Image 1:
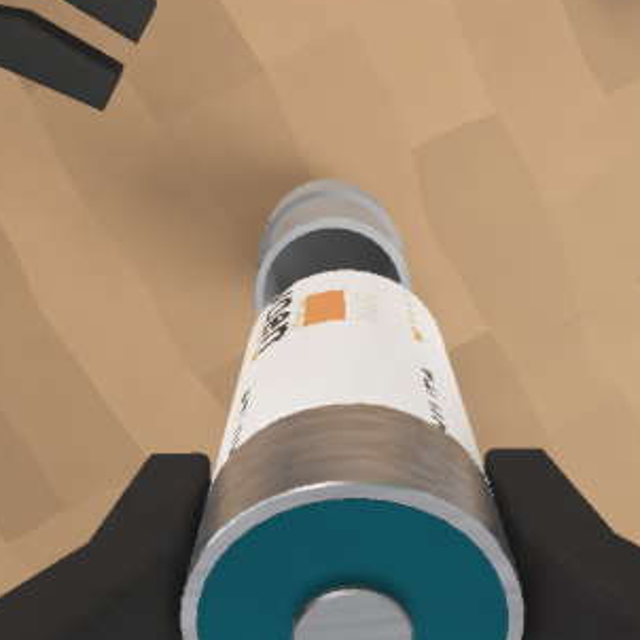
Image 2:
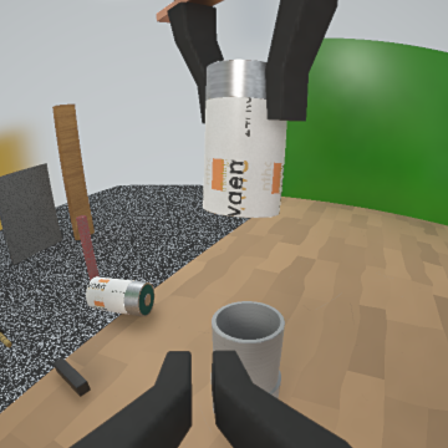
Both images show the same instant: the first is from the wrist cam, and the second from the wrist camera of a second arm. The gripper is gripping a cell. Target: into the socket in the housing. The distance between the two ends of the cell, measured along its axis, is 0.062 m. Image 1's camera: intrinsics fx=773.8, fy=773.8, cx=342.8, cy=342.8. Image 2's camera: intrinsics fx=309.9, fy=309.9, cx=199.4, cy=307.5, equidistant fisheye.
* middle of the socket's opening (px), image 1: (332, 297)
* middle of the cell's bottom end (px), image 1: (345, 363)
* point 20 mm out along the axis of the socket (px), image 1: (334, 320)
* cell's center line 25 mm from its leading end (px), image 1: (347, 439)
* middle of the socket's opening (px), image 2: (248, 319)
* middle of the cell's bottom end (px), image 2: (241, 209)
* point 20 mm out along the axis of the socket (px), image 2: (249, 285)
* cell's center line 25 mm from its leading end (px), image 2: (244, 151)
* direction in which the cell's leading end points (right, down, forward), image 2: [-0.02, 0.87, 0.50]
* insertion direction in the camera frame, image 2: [0.06, 0.85, 0.53]
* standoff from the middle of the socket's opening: 58.1 mm
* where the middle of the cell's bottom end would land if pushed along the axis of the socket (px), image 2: (241, 321)
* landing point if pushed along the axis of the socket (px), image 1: (338, 283)
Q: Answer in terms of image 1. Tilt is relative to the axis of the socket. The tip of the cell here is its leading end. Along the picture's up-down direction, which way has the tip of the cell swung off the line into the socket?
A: Upward
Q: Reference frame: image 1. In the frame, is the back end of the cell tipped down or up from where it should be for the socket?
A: down
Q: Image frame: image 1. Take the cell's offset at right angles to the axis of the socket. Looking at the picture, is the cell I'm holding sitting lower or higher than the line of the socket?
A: higher
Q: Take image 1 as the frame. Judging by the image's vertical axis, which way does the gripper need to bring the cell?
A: Down
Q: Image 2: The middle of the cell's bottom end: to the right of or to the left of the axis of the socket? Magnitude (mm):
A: 3.5 mm left
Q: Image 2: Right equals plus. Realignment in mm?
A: 3.5 mm
